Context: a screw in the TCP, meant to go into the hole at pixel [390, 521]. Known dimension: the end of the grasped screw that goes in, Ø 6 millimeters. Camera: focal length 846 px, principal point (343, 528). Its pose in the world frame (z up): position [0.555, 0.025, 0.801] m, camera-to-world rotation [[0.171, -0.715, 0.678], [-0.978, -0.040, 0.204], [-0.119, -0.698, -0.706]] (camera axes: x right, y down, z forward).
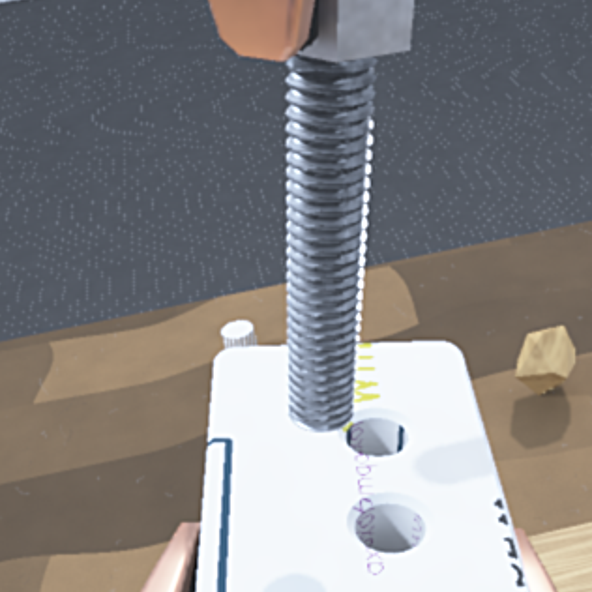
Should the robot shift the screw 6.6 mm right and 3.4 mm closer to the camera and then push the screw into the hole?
Not yet. Tilt the screw's back end 2° left, pivoting on its leading end. Then make that move, and guide it straight in.

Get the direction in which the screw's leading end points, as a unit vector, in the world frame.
[-0.02, 0.16, -0.99]

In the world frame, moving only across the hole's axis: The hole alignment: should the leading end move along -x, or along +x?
-x

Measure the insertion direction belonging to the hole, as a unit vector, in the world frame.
[-0.03, 0.12, -0.99]

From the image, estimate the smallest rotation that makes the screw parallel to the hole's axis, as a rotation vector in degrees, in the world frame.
[-2, 1, 0]
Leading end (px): (320, 413)
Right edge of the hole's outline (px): (426, 522)
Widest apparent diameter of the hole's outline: 72 px
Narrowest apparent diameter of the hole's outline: 50 px
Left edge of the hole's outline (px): (354, 521)
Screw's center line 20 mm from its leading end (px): (327, 193)
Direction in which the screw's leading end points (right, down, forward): [-0.04, 0.70, 0.71]
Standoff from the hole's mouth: 9.9 mm
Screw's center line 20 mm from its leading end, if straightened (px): (317, 191)
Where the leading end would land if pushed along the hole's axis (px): (322, 495)
